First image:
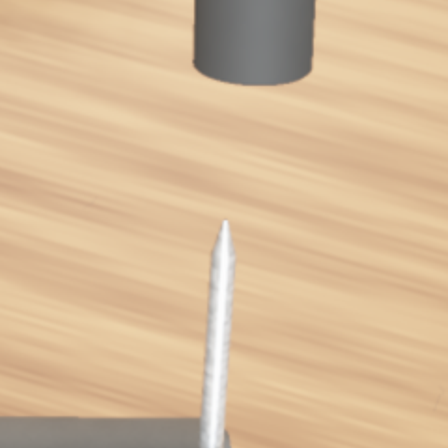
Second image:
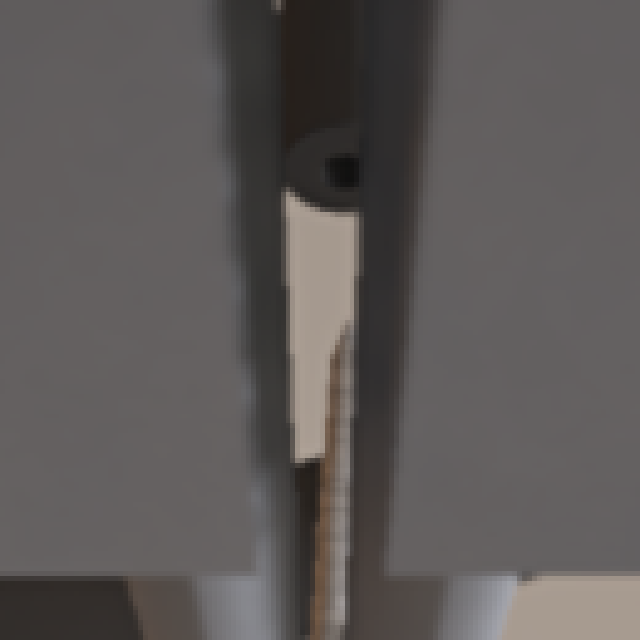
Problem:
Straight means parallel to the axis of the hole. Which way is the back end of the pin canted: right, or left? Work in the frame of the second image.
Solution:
It's canted left.
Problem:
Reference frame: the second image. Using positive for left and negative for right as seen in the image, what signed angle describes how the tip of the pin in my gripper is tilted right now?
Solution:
-3°
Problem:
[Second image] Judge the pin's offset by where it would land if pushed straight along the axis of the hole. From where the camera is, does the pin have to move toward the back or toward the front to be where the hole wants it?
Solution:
back
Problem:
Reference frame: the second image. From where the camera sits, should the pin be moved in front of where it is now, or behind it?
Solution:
behind
